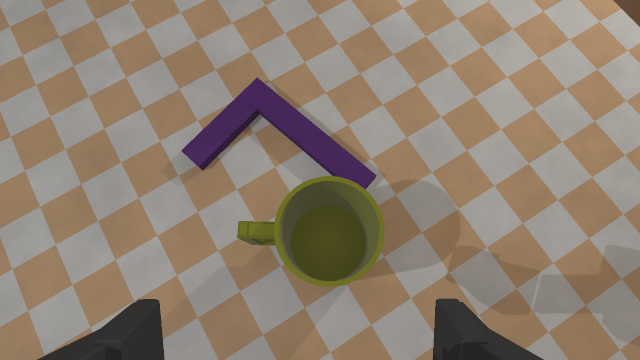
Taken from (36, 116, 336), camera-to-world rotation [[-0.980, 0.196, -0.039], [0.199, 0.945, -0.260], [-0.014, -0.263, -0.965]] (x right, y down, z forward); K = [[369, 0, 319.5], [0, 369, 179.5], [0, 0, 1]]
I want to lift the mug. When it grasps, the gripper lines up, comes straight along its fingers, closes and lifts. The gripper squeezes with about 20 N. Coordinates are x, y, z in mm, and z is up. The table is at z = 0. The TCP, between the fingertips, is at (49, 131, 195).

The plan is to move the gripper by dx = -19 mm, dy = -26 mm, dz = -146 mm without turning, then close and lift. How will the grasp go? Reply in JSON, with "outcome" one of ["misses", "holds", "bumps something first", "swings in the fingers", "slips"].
{"outcome": "holds"}
